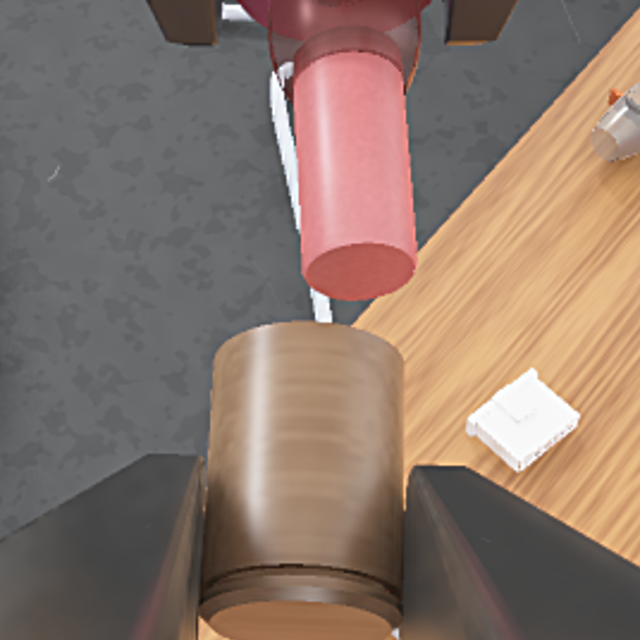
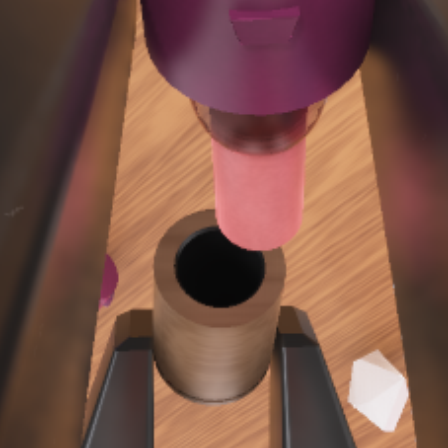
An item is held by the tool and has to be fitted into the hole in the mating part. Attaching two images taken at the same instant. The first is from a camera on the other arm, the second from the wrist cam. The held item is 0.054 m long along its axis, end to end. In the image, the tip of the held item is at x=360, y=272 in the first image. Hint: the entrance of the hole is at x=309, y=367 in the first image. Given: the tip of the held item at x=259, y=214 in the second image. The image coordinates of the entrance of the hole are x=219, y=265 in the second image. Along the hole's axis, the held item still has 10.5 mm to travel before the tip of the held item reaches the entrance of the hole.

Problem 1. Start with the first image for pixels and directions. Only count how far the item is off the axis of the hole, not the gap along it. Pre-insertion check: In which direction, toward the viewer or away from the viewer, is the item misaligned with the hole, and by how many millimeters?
Away from the viewer, 1.3 mm
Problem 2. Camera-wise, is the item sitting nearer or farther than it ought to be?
farther
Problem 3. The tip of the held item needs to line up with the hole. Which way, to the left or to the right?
left
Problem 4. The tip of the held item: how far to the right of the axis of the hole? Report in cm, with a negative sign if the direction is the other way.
0.43
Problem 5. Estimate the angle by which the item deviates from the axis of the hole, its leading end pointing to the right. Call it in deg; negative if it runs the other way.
4
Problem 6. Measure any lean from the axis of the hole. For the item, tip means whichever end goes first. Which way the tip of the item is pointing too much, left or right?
It points too much to the right.
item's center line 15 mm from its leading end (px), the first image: x=351, y=134
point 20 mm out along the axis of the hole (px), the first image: x=315, y=175
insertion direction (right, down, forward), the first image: [-0.05, 0.95, -0.32]
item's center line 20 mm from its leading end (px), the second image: x=258, y=115
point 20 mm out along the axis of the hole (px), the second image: x=227, y=178
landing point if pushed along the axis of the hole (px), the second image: x=253, y=258
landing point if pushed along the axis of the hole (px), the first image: x=357, y=375
